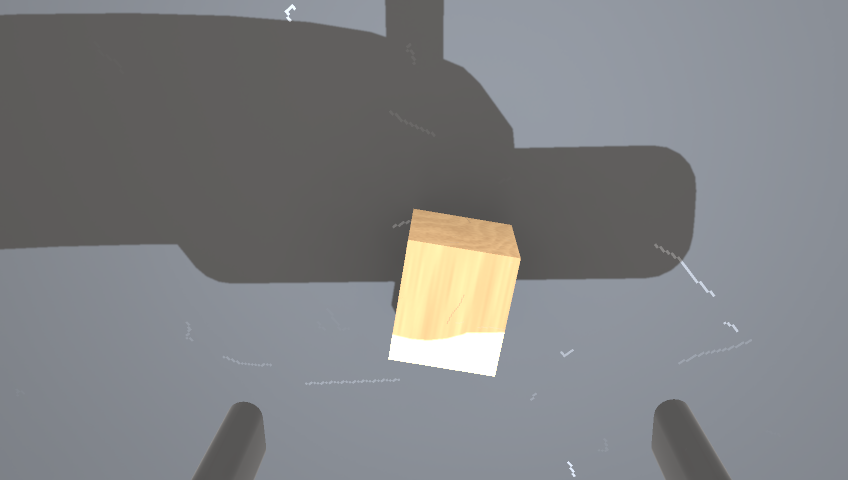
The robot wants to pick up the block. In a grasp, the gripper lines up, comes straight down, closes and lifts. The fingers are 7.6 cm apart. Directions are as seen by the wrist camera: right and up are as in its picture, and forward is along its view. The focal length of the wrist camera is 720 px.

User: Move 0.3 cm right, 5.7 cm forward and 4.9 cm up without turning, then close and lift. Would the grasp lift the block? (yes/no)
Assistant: no
